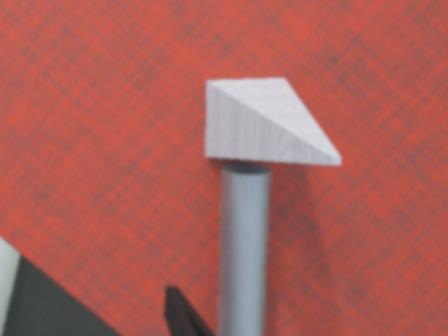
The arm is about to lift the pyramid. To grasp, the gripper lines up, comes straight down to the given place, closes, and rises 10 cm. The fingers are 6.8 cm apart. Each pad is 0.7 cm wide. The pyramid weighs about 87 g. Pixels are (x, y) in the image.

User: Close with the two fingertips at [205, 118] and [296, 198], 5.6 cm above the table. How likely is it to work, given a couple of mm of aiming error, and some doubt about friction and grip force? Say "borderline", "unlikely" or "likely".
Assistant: unlikely
